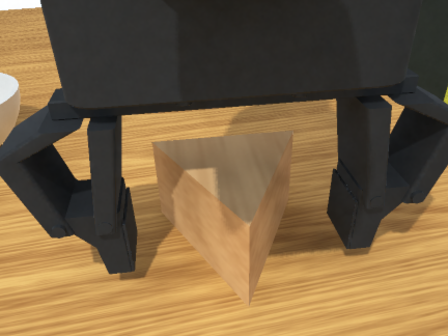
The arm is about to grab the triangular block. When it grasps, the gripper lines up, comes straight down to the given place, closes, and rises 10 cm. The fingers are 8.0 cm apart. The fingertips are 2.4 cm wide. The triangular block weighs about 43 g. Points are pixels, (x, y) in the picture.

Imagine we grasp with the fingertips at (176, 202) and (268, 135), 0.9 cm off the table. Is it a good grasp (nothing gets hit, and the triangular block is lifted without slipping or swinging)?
No.
